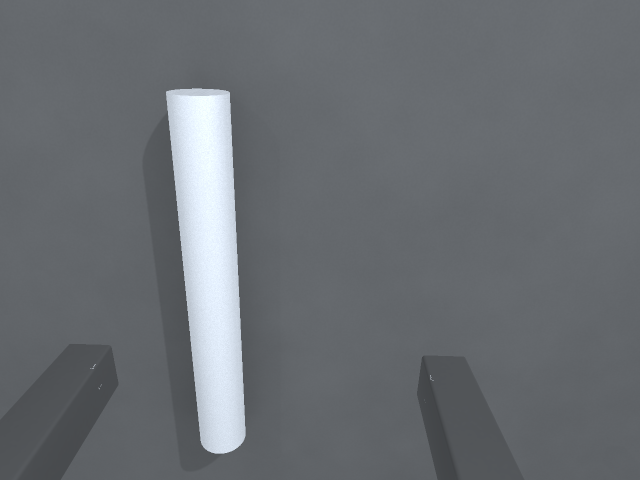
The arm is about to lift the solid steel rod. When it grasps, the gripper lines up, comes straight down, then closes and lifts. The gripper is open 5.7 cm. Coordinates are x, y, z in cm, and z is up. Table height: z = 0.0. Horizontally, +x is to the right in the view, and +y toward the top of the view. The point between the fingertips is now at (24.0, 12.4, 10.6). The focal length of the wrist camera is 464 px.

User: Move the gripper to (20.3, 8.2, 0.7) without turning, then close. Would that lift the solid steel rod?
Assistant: Yes.

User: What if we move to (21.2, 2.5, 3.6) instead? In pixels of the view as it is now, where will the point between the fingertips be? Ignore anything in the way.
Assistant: (231, 449)

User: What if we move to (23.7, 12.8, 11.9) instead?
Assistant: (237, 407)
